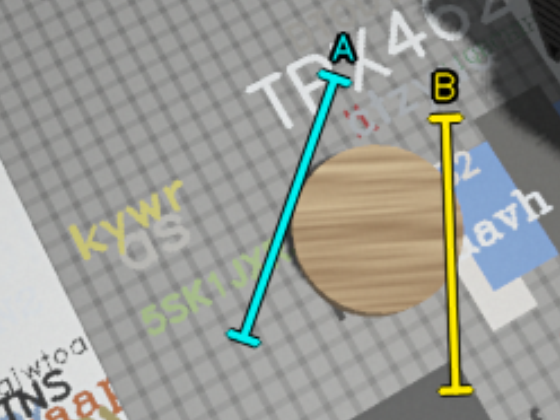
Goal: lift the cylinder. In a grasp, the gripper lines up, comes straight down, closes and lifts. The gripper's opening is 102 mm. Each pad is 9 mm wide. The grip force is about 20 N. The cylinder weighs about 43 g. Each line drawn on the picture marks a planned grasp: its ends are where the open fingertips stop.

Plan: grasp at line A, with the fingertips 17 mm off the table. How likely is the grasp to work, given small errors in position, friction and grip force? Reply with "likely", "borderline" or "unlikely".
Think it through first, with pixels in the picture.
Open fingertips: (243, 338) and (334, 78)
Way in: clear.
The fingers overlap it by 9 mm from their tips.
They only catch its edge, so the first finger pushes it aside.
Answer: unlikely
